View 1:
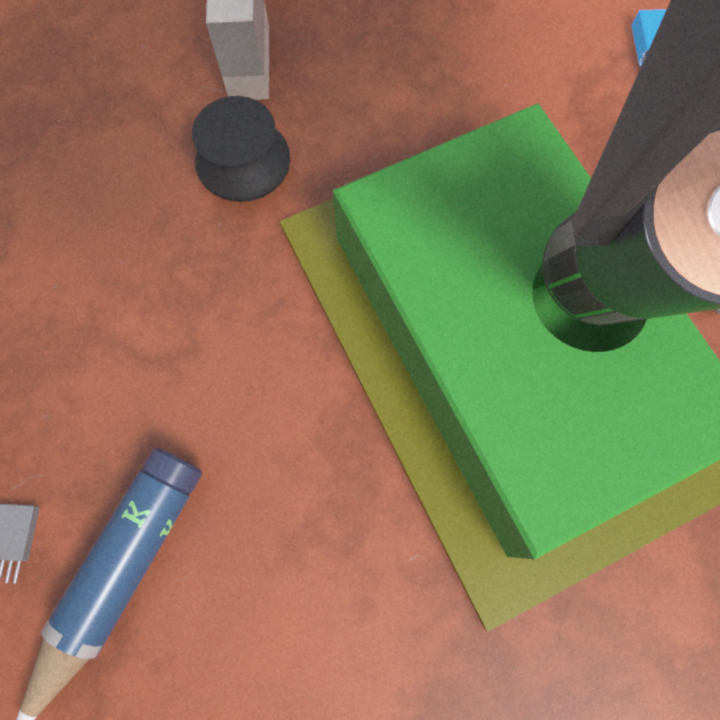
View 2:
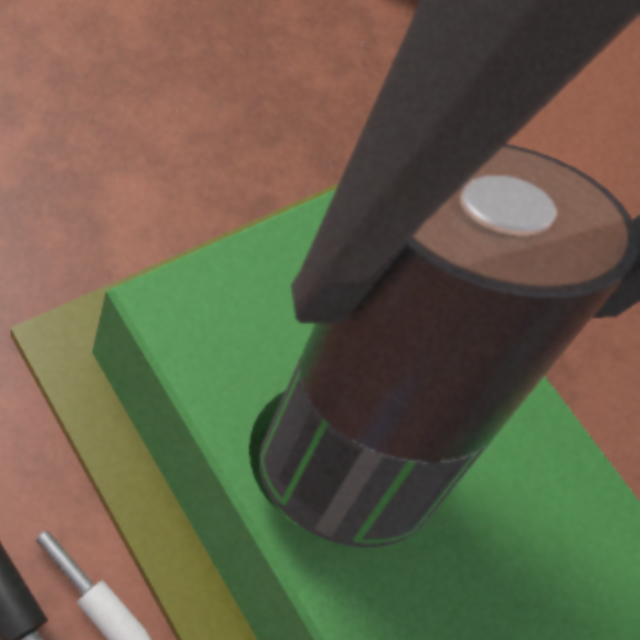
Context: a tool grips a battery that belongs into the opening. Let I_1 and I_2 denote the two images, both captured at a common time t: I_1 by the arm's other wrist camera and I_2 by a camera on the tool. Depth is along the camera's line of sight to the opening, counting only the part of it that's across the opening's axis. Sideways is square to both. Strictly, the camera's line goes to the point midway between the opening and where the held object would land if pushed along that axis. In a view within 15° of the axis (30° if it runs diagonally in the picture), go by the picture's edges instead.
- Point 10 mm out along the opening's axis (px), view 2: [351, 439]
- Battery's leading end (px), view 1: [600, 266]

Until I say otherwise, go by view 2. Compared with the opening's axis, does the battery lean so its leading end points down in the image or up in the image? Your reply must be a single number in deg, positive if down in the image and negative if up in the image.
18
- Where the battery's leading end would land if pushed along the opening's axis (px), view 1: [591, 277]
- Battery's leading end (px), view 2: [344, 475]
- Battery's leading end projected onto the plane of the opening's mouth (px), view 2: [330, 486]
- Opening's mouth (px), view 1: [590, 297]
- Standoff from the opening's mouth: 7.3 mm
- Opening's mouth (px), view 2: [331, 456]
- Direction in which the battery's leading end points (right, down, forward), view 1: [0.01, 0.00, 1.00]

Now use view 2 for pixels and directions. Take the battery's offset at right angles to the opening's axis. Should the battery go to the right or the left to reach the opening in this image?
The right
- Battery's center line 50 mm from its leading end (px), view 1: [702, 226]
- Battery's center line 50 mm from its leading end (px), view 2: [466, 274]
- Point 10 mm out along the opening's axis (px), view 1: [604, 282]

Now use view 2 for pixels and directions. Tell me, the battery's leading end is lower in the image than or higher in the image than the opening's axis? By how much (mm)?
Lower, 6.3 mm
